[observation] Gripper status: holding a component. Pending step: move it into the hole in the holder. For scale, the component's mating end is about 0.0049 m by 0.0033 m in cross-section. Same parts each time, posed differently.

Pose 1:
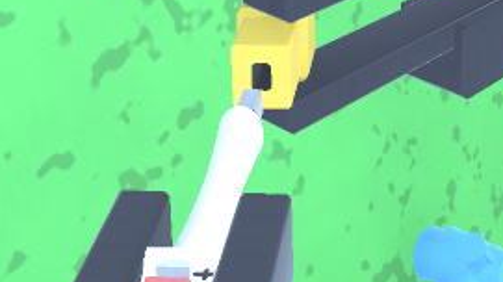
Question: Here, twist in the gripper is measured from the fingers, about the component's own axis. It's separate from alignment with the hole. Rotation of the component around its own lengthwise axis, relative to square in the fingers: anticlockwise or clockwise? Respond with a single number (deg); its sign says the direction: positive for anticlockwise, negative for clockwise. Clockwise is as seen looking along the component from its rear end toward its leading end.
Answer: 0
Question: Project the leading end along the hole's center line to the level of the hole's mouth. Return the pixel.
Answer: (261, 76)
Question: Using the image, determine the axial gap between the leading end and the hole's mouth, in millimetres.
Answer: 9 mm

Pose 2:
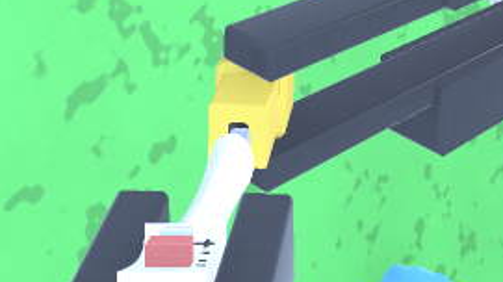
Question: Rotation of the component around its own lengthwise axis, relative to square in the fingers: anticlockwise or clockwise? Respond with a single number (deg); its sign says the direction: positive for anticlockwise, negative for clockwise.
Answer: 0
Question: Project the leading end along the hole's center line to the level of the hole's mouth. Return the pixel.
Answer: (247, 123)
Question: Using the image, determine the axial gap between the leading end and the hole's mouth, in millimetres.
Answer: 6 mm

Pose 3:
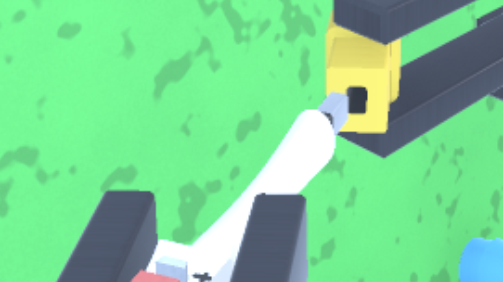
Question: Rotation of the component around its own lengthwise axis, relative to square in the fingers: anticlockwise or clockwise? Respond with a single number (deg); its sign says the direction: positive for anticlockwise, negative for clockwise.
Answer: 0
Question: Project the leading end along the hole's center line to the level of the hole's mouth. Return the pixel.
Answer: (342, 90)
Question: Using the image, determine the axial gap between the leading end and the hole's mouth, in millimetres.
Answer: 5 mm
